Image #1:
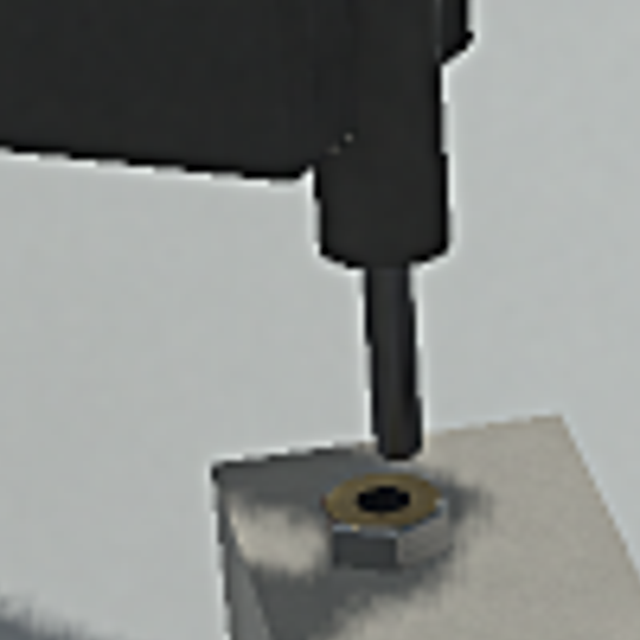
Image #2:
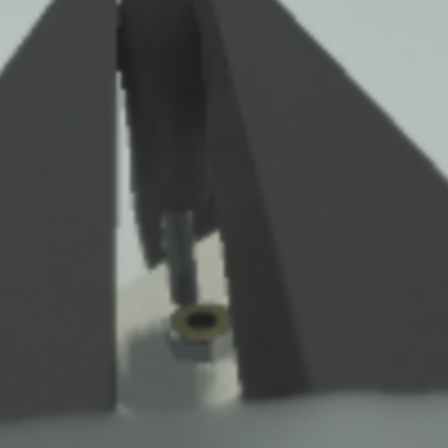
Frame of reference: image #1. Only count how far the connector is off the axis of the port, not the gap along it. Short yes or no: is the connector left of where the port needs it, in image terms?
No
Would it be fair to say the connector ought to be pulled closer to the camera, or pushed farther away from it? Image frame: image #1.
pulled
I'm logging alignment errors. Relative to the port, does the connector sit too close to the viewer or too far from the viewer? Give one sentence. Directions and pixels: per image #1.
It sits too far from the viewer.
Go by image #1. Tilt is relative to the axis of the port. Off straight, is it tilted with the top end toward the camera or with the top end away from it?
Top away
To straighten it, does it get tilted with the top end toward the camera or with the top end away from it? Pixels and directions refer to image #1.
Top toward
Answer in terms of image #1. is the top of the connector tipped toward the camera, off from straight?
no
